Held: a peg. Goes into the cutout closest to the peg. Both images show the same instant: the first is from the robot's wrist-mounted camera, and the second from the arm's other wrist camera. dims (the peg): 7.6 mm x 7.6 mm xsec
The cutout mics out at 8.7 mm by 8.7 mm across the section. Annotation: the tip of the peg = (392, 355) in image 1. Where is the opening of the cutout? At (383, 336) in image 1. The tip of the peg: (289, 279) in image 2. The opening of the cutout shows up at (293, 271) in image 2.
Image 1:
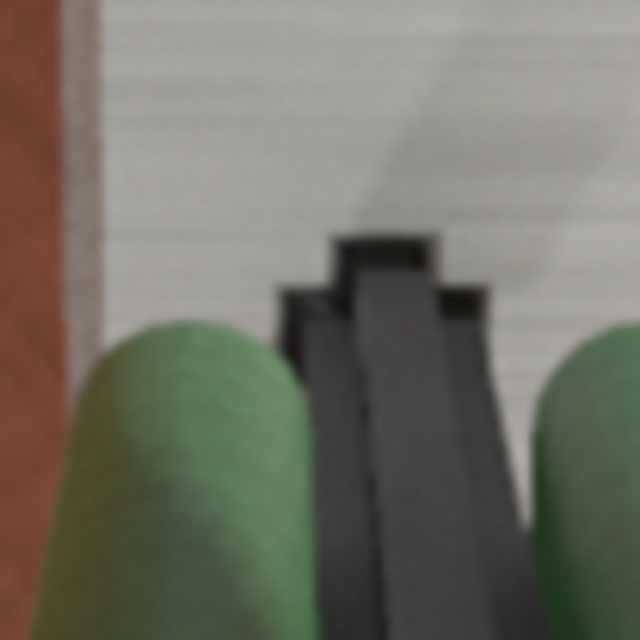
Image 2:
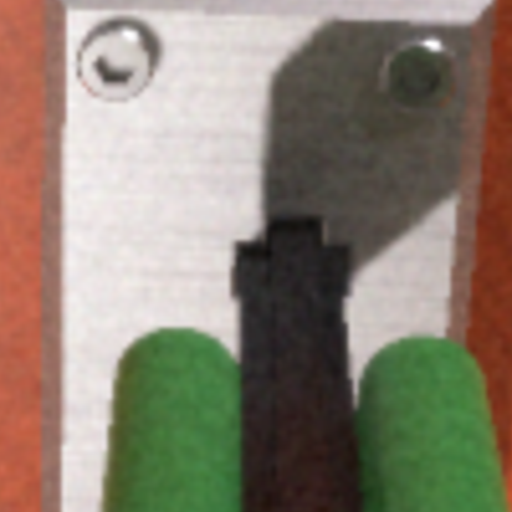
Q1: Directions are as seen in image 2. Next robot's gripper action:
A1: It's lined up and straight, so slide it straight in.
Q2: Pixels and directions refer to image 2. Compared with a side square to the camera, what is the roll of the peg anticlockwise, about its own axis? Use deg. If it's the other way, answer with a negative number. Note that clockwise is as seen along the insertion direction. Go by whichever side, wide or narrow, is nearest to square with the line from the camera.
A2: -5
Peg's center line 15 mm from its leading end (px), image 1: (407, 485)
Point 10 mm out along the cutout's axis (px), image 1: (392, 416)
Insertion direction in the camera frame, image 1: [0.00, -0.19, 0.98]
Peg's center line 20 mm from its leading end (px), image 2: (295, 409)
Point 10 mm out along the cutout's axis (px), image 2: (296, 331)
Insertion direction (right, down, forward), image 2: [-0.01, -0.41, 0.91]
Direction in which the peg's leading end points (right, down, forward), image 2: [-0.01, -0.41, 0.91]
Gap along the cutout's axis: 1.9 mm
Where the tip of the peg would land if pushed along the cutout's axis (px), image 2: (289, 268)
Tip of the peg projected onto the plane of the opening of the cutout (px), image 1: (391, 341)
